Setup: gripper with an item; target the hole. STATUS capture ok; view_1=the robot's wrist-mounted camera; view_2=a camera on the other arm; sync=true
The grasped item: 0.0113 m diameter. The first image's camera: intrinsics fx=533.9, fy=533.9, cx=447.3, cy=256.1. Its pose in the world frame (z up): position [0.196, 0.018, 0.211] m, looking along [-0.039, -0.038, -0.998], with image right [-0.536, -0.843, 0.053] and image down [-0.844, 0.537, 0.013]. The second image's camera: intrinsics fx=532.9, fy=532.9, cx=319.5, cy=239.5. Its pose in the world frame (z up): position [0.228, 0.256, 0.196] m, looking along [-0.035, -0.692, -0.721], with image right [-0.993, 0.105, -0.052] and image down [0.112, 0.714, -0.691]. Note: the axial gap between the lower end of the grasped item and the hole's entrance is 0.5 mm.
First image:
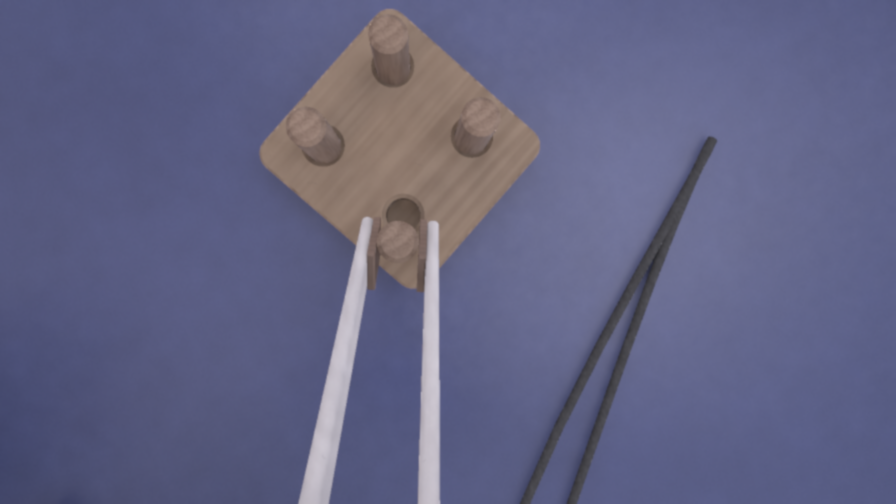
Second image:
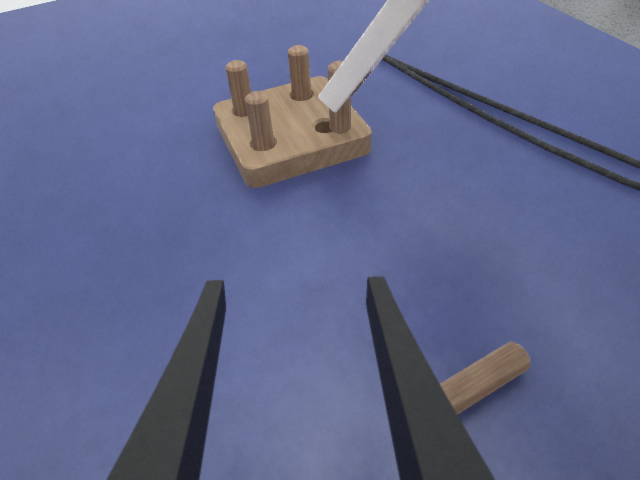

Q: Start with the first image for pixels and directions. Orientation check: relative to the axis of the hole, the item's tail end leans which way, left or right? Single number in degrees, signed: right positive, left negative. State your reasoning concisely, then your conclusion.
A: Bottom at (401, 241)
30 mm back along its center line: (398, 242)
If it were straight, that would be at (398, 240)
The difference has a component of 0.1 px right
At about 3.64 px/mm, that's 0.1 / 3.64 = 0.0 mm
Its tail end leans asin(0.0 / 30) = 0° that way
=> 0

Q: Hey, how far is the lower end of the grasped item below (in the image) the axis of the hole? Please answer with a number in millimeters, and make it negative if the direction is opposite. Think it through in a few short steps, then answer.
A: Bottom at (401, 241), hole at (403, 215)
Gap along the axis ≈ 0.5 mm
Pushed straight in, it lands at (402, 241)
Its miss has a component of 26.9 px down in the image
Scale that way ≈ 3.01 px/mm
Offset = 26.9 / 3.01 = 8.9 mm
=> 8.9
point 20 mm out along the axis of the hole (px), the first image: (401, 210)
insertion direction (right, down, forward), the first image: [-0.05, -0.01, 1.00]
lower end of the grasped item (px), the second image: (340, 128)
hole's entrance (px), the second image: (325, 125)
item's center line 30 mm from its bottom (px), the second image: (339, 76)
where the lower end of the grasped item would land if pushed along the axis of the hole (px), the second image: (340, 129)

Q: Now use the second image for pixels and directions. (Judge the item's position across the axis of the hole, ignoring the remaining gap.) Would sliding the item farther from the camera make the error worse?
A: No

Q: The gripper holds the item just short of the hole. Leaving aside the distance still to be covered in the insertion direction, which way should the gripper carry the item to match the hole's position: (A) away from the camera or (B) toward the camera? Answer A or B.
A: A

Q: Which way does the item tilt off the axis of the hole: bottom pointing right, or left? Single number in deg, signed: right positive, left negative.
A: -1

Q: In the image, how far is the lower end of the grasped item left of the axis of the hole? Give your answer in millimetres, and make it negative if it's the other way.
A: -7.8

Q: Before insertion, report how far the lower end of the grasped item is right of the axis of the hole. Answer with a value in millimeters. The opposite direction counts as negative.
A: 7.8
